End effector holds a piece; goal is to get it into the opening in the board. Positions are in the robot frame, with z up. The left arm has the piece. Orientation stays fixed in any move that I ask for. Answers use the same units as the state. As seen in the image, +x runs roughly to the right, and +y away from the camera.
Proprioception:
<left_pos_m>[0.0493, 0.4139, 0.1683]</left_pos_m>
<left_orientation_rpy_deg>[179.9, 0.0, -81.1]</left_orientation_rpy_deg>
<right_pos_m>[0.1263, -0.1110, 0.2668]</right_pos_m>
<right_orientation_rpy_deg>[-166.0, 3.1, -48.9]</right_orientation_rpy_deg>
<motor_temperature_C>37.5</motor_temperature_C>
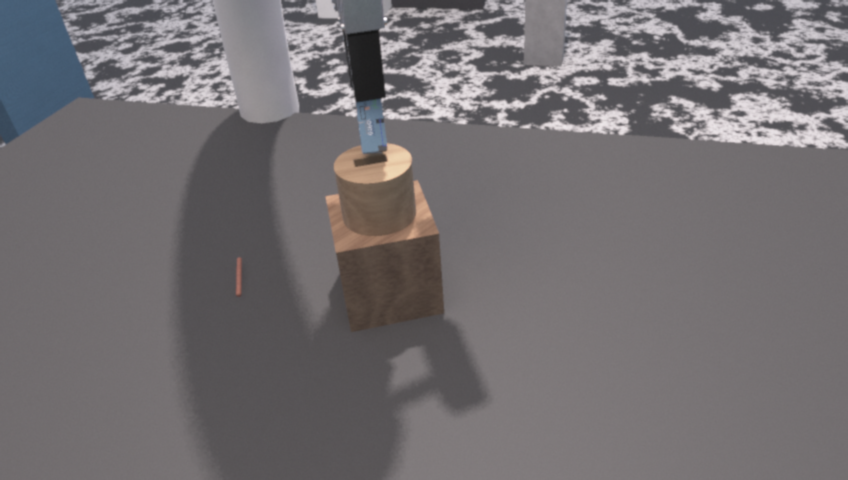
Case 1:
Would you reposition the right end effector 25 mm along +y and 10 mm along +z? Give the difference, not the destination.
[0.0000, 0.0250, 0.0100]
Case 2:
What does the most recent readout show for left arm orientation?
[179.9, 0.0, -81.1]
